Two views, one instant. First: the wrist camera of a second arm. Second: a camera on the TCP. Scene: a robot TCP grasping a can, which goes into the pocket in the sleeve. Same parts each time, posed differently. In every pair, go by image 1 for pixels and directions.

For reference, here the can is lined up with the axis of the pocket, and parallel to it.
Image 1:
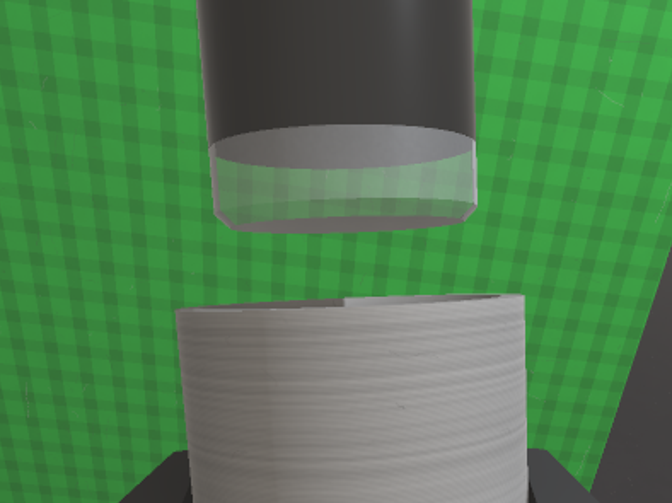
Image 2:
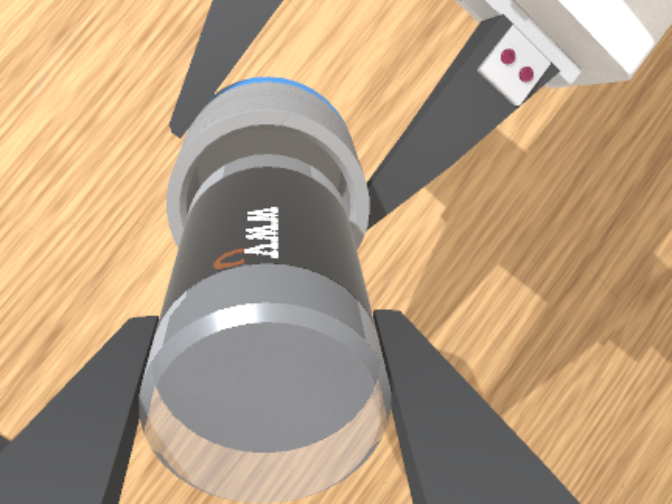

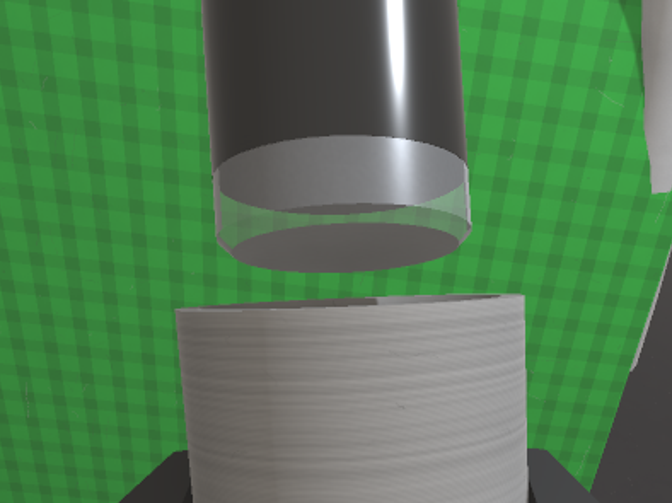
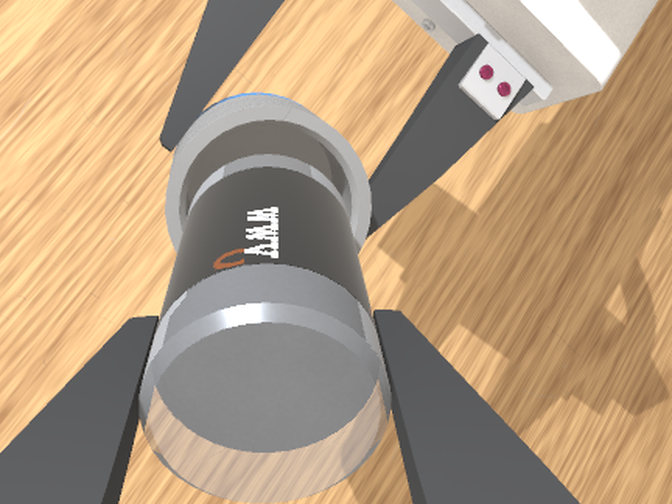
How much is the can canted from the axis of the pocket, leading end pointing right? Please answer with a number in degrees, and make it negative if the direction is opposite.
1
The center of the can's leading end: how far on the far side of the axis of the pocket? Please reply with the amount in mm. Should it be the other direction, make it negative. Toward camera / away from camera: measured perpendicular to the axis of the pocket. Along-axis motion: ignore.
3
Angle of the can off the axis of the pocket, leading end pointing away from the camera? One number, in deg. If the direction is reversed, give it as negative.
-10

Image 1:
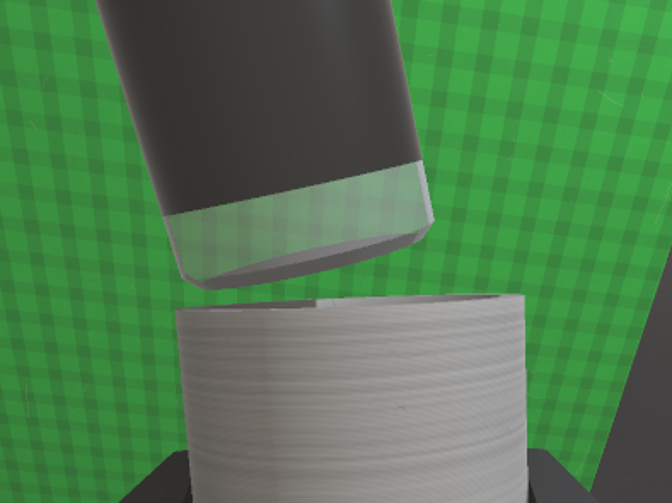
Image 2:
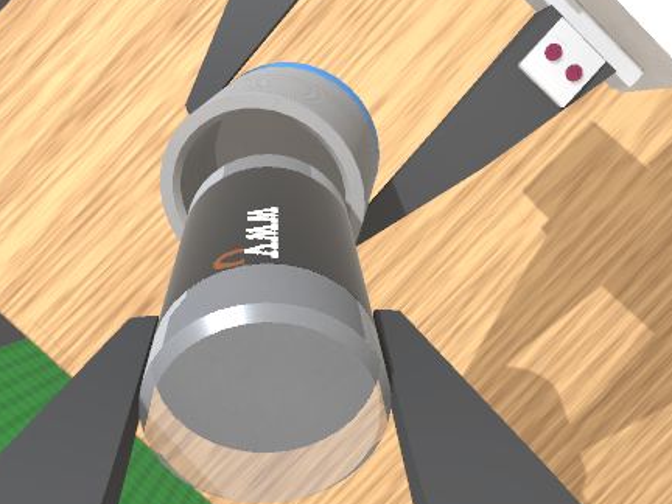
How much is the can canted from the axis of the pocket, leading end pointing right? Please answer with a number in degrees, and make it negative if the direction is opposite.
10
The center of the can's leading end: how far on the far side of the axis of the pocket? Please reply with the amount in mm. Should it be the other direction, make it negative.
2
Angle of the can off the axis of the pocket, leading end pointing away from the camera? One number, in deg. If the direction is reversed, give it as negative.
8

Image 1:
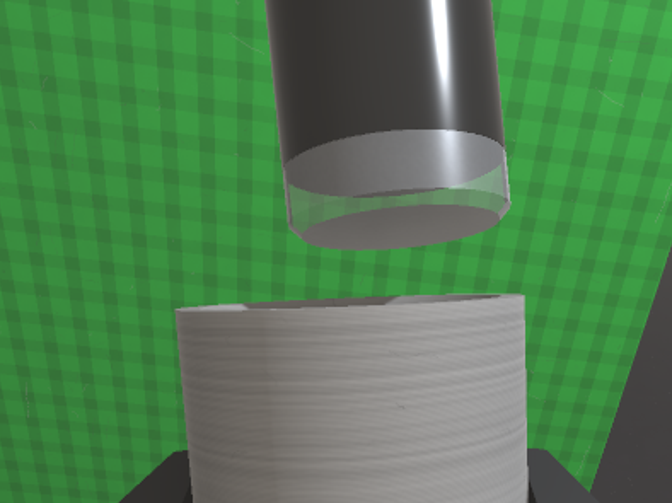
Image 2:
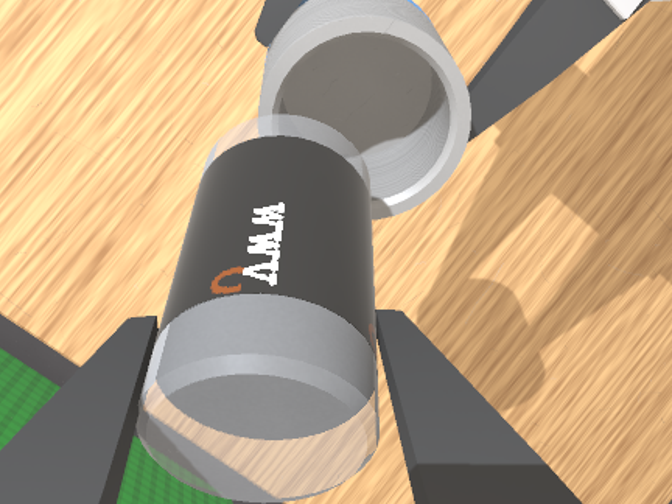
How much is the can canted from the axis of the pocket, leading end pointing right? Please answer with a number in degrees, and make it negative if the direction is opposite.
3
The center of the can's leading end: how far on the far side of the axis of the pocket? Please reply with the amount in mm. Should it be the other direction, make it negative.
19
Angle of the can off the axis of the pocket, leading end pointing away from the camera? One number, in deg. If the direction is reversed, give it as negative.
-8

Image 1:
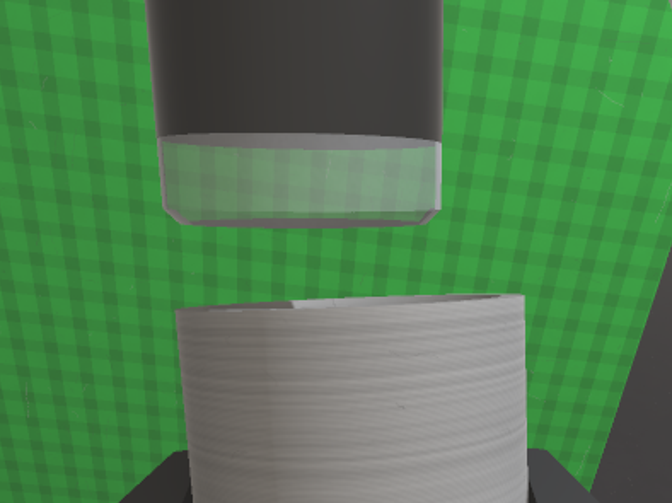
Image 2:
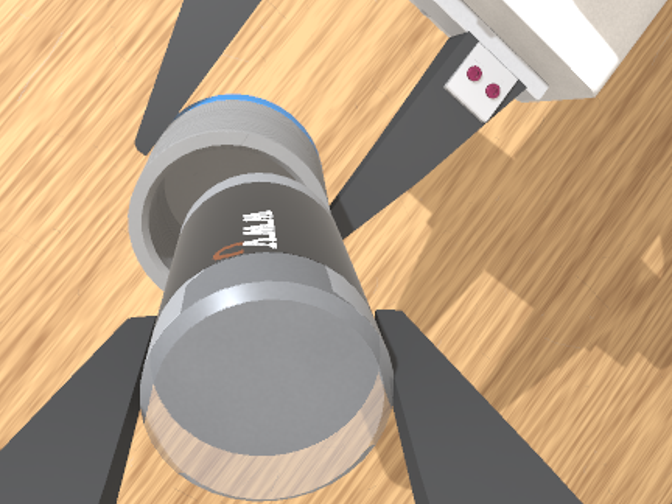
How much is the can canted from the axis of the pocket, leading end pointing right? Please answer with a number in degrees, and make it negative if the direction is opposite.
-2
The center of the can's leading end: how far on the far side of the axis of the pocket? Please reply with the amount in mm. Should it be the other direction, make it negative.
-4
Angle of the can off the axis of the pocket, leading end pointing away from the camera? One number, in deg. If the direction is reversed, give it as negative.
6
